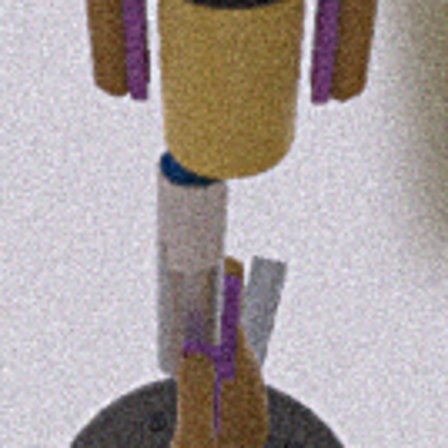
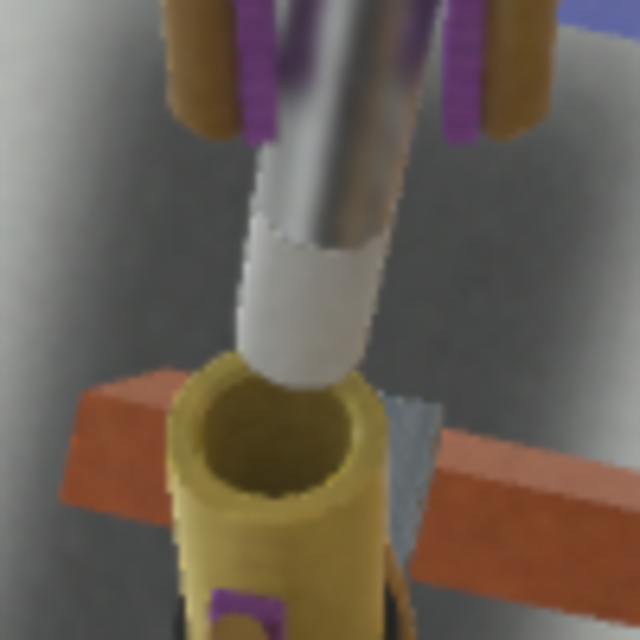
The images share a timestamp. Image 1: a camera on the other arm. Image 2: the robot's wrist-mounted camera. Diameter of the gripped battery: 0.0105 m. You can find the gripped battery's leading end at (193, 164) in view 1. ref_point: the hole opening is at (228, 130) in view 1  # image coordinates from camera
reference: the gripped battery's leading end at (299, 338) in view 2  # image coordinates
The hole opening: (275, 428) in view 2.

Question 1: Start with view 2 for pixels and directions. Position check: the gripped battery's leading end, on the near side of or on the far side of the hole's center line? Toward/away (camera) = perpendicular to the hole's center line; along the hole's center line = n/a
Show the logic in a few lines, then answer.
View 2: tip at (299, 338), hole at (275, 428)
View 1: tip at (193, 164), hole at (228, 130)
Let g be the gap along the axis, d the offset away from view 2's camera, and s the offset to the right in view 2
s ≈ 2.3 mm
In view 2 it looks 7.1 mm out along the axis: 0.59 g + 0.81 d - 0.01 s = 7.1
In view 1 it looks 4.8 mm out along the axis: 0.68 g - 0.19 d + 0.71 s = 4.8
Solving: g = 5.9 mm, d = 4.5 mm
Final answer: Far side
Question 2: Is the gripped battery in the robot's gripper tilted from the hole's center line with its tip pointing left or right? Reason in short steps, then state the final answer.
Tip at (299, 338)
30 mm back along its center line: (348, 73)
If it were straight, that would be at (289, 70)
The difference has a component of 58.6 px right
At about 14.4 px/mm, that's 58.6 / 14.4 = 4.1 mm
Its rear end leans asin(4.1 / 30) = 8° that way, so its tip points left
Final answer: Left
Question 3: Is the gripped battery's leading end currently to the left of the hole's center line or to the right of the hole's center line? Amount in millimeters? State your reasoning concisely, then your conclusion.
Tip at (299, 338), hole at (275, 428)
Gap along the axis ≈ 6.0 mm
Pushed straight in, it lands at (301, 383)
Its miss has a component of 27.8 px right
Scale that way ≈ 12.23 px/mm
Offset = 27.8 / 12.23 = 2.3 mm
Final answer: 2.3 mm right
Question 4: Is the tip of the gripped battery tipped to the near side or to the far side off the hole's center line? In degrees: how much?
1 degree to the far side
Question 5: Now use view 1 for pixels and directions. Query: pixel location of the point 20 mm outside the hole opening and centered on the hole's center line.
(227, 220)
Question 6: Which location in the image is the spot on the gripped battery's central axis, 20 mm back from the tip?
(190, 261)
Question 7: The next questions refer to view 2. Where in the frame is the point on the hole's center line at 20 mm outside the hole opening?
(267, 269)
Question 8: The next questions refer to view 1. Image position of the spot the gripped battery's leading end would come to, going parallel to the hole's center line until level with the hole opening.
(192, 135)
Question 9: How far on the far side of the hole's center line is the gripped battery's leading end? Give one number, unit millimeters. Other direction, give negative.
-0.9
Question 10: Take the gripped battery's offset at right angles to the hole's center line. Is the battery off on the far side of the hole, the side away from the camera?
No
